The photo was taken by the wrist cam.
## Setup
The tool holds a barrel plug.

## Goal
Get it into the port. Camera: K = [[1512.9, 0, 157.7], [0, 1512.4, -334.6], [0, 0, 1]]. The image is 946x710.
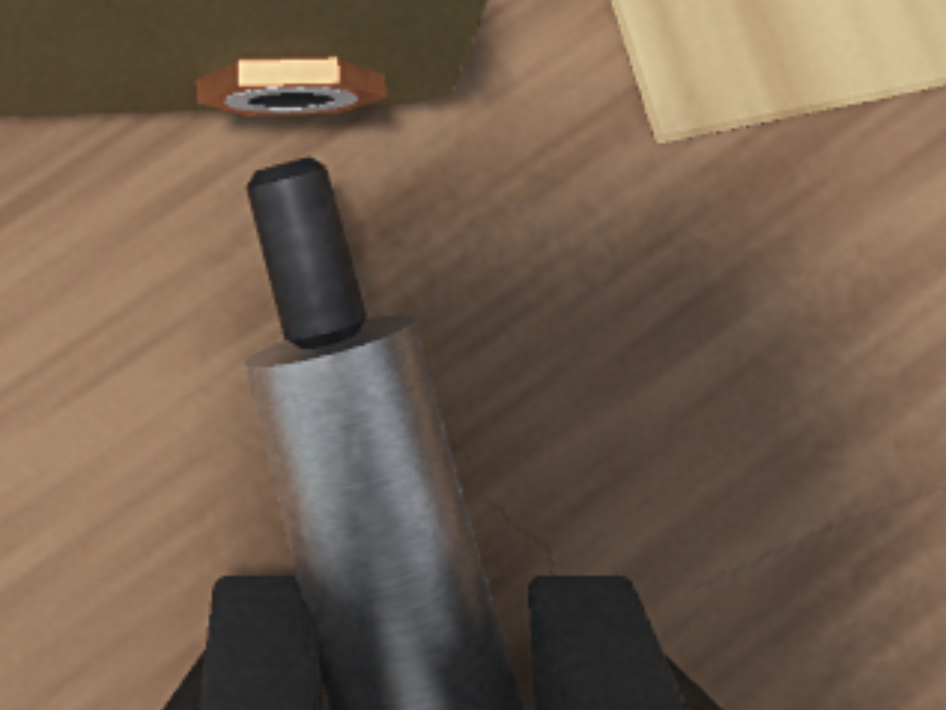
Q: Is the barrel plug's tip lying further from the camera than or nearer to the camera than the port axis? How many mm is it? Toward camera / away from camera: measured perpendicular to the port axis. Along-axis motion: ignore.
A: 1 mm further
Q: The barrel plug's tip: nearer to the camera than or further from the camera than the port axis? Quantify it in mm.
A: 1 mm further
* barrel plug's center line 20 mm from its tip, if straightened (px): [298, 512]
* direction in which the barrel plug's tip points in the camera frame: [-0.24, -0.93, 0.29]
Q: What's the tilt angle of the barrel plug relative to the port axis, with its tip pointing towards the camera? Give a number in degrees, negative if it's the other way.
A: +10.3
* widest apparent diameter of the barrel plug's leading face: 58 px
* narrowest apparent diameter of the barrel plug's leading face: 2 px
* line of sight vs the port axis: 79.7°
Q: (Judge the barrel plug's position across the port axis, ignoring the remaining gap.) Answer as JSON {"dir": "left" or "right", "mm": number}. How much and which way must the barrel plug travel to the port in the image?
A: {"dir": "right", "mm": 1}
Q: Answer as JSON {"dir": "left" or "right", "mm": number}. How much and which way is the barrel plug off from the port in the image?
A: {"dir": "left", "mm": 1}
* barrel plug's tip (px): [282, 164]
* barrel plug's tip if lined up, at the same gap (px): [294, 161]
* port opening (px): [291, 100]
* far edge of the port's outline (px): [291, 107]
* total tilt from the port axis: 16.4°
